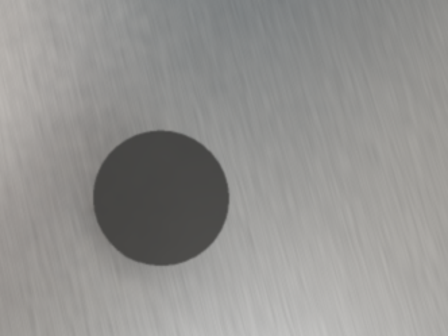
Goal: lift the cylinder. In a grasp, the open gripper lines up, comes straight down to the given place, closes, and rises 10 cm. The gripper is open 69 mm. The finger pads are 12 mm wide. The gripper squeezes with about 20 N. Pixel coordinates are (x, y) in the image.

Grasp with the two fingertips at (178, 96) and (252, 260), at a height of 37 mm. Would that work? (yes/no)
no
